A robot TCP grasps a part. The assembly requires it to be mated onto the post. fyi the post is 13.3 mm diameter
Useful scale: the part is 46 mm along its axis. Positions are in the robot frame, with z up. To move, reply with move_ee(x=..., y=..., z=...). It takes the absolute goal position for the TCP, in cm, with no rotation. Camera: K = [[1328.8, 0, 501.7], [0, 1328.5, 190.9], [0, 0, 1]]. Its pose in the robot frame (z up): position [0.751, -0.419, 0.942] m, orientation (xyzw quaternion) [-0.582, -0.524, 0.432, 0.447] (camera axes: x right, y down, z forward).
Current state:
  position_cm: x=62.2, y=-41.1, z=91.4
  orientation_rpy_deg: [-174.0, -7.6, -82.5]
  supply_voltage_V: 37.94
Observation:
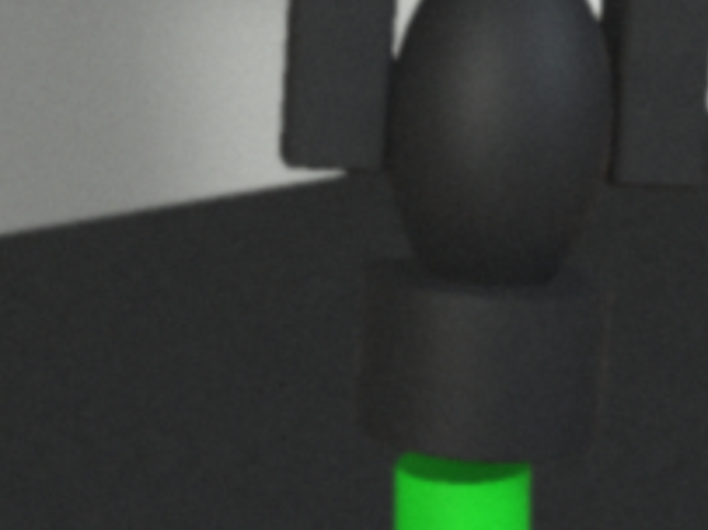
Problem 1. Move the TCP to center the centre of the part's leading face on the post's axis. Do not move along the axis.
move_ee(x=62.3, y=-41.2, z=91.4)
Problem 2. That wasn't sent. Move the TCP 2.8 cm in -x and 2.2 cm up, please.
move_ee(x=59.4, y=-41.1, z=93.6)
